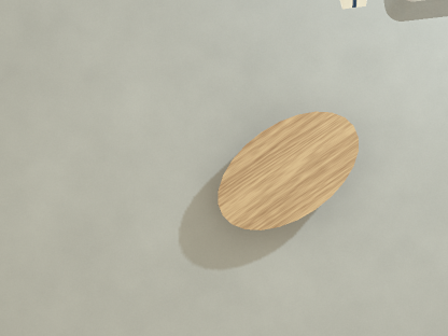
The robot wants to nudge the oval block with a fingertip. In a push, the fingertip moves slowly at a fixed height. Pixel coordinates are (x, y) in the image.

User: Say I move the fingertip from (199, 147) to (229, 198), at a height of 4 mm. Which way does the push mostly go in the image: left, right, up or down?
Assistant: down

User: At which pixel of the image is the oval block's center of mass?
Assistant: (286, 171)

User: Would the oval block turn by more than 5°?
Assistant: Yes.
